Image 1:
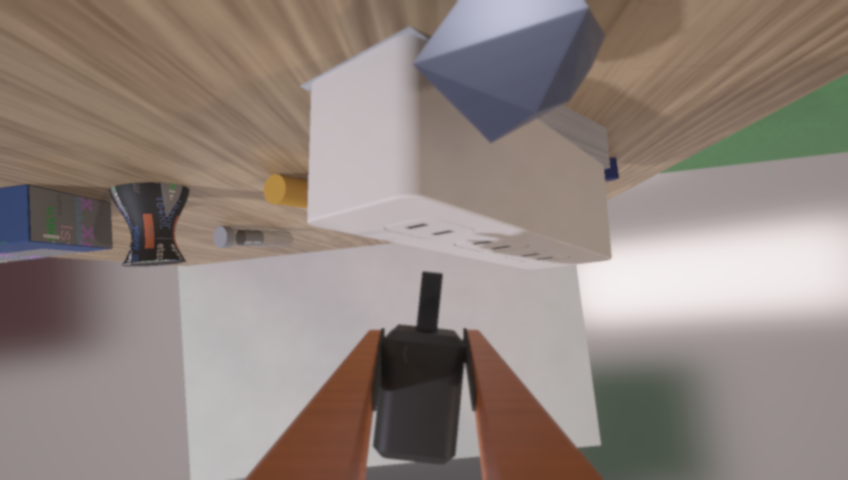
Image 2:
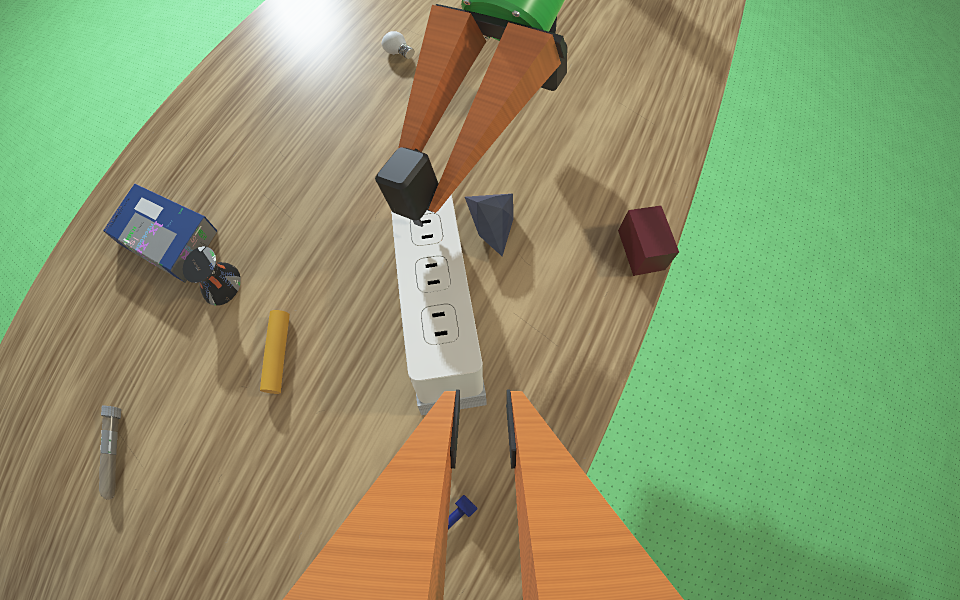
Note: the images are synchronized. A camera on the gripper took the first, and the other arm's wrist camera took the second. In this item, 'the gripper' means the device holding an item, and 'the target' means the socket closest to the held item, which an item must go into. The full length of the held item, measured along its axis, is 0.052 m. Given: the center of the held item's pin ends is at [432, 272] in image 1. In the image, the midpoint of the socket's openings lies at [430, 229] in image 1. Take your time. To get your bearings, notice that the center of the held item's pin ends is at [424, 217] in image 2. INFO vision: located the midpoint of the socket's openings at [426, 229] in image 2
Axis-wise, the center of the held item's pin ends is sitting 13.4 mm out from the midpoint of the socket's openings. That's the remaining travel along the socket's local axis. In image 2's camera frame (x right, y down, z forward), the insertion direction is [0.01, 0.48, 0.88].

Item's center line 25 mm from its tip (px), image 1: [423, 354]
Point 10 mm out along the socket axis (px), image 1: [430, 261]
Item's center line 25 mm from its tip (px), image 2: [413, 194]
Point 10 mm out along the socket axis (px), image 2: [424, 220]
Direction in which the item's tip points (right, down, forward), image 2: [0.17, 0.44, 0.88]
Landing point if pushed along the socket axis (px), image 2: [426, 230]
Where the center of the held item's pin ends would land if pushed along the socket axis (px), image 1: [431, 230]

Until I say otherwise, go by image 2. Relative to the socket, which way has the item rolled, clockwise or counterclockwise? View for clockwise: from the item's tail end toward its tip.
Clockwise

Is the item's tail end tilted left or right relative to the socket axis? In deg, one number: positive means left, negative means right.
9

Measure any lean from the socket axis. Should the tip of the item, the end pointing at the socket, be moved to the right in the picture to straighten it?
No

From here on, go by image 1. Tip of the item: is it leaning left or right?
Right.

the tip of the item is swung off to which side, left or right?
right
